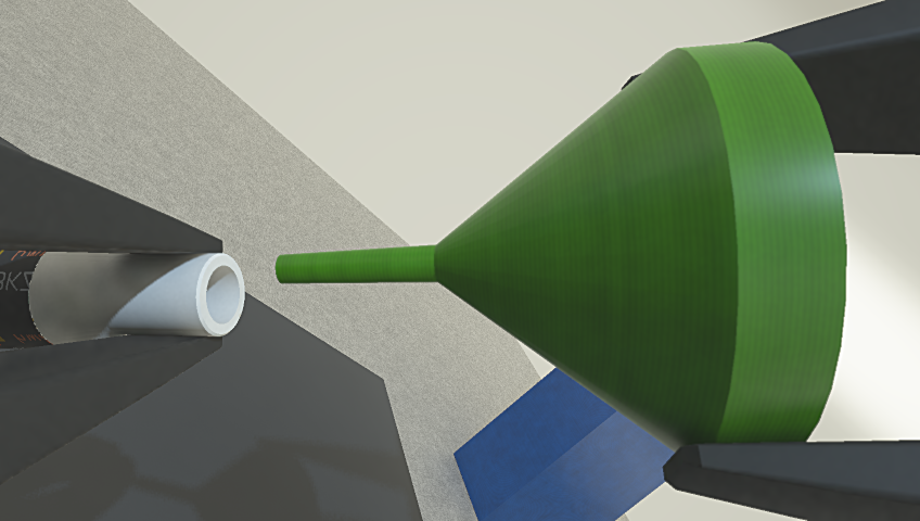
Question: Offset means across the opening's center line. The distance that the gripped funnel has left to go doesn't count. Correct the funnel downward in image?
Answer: Yes
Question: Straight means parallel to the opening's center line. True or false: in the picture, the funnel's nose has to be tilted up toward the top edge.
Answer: True
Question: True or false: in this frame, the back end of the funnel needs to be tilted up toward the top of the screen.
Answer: False
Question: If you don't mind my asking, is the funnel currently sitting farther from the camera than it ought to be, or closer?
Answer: closer
